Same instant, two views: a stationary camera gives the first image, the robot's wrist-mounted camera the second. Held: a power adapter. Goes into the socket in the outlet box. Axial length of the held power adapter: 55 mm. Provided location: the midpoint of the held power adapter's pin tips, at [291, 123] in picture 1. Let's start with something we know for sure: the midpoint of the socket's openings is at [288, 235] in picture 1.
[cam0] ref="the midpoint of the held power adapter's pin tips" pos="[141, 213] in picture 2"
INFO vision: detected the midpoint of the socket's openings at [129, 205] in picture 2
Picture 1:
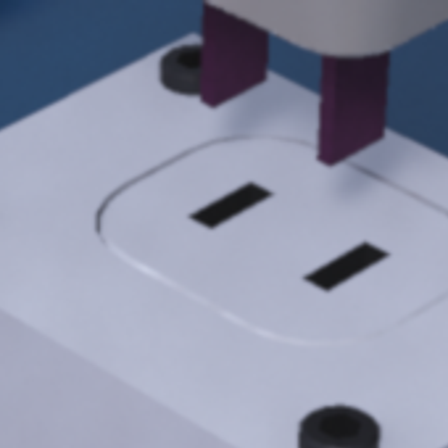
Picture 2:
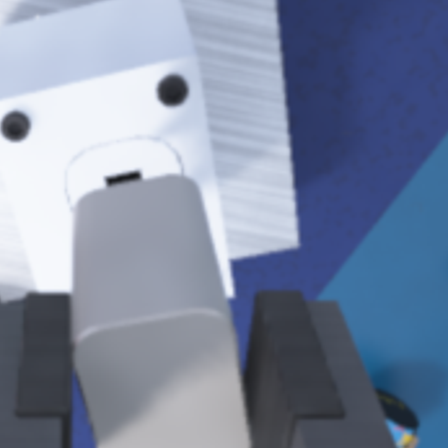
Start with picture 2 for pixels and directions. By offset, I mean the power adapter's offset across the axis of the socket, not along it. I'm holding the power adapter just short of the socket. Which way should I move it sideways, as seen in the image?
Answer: Left.
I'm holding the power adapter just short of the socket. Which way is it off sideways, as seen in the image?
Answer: Right.
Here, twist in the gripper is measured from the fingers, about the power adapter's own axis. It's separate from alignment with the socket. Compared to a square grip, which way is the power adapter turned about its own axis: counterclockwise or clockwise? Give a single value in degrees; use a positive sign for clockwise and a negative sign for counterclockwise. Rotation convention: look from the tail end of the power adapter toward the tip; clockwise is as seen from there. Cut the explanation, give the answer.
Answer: -12.5
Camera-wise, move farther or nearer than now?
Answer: Farther
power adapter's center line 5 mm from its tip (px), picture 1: [293, 68]
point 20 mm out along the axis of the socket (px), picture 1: [298, 15]
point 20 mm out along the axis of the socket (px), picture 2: [134, 258]
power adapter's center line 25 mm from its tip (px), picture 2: [150, 285]
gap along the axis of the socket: 8.3 mm
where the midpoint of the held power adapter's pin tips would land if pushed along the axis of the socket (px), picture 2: [139, 193]
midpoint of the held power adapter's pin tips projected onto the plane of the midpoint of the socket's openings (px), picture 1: [287, 211]
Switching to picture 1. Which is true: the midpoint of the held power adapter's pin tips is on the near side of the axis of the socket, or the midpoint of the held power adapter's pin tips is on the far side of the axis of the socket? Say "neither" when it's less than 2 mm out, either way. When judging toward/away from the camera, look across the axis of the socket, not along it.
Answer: far side
